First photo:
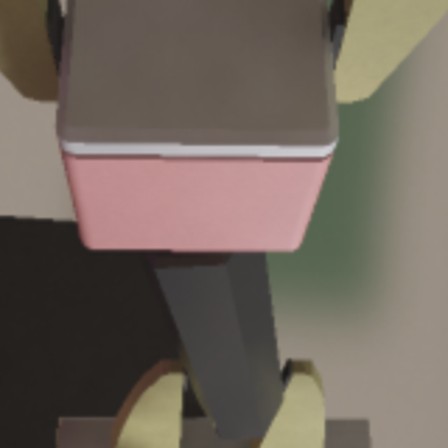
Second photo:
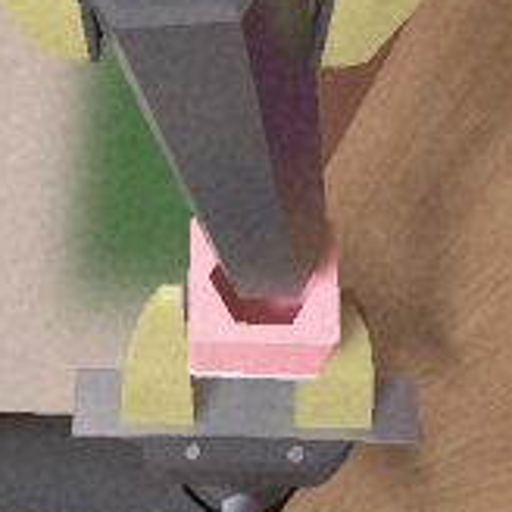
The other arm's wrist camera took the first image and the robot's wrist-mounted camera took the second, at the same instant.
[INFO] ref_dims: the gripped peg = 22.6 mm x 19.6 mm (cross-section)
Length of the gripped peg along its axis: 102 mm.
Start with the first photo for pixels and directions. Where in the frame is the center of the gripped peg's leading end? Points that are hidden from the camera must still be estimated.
x=189, y=209
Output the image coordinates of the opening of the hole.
x=191, y=162
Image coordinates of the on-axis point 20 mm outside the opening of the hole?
x=188, y=220
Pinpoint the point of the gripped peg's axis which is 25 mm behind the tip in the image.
x=207, y=276
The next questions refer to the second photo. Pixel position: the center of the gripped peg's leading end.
x=269, y=249
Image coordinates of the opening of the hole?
x=263, y=278
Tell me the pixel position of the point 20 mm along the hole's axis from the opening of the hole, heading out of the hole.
x=271, y=241
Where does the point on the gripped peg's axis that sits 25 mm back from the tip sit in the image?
x=257, y=206
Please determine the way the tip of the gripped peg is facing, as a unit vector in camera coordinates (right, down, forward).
[0.16, 0.35, 0.92]
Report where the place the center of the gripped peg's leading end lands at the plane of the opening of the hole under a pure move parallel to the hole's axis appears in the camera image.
x=263, y=277
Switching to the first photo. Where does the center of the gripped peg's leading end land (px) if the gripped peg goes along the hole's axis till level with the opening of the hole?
x=191, y=161
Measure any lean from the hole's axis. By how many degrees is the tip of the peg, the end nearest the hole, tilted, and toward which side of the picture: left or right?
9° to the left
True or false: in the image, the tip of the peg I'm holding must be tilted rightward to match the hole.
True
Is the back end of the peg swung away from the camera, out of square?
No
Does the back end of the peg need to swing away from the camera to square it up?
Yes
